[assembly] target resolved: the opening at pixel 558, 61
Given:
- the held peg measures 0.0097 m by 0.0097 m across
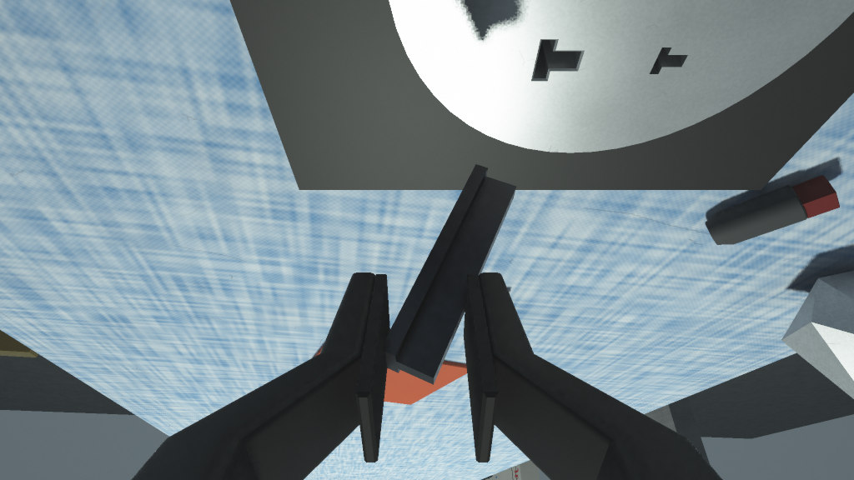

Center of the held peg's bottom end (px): (494, 185)
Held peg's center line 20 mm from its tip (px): (461, 255)
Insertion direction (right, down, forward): [0.00, -0.82, 0.57]
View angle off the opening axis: 36 degrees
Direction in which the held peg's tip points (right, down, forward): [0.41, -0.77, 0.50]
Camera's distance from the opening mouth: 11.9 cm
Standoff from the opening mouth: 31 mm
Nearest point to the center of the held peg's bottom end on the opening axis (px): (584, 149)
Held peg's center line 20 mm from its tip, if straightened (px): (503, 260)
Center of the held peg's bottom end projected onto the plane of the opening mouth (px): (483, 98)
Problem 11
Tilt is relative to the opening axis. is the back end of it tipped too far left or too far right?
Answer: left
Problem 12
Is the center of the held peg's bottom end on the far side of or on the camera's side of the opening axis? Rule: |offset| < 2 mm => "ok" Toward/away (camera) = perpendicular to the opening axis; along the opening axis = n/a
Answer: Far side
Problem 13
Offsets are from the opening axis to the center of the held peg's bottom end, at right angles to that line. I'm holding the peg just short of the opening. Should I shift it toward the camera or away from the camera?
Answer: I should shift it toward the camera.
